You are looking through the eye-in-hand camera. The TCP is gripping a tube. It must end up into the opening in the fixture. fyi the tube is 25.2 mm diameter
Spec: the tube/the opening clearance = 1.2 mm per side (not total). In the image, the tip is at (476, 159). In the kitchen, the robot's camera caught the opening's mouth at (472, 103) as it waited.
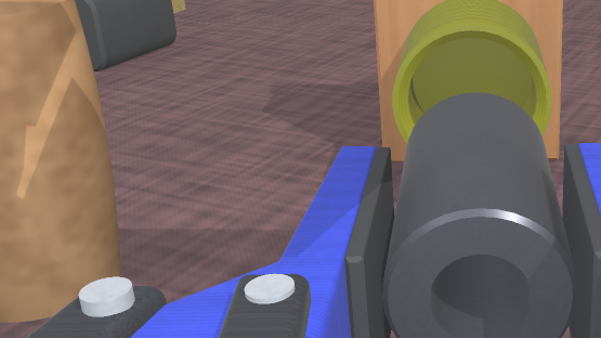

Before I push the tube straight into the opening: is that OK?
Yes. It's lined up and straight, so push it straight in.
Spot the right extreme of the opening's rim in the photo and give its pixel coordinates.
(536, 102)
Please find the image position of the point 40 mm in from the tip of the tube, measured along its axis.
(479, 273)
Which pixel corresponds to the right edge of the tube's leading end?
(545, 158)
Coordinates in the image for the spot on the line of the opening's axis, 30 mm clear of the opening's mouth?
(472, 157)
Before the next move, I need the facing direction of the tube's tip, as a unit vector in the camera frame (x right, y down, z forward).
[-0.05, -0.38, 0.92]
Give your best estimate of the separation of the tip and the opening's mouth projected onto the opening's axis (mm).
30 mm
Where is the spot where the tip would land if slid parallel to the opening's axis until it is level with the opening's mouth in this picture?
(475, 103)
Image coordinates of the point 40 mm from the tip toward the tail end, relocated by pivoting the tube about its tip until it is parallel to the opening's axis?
(477, 273)
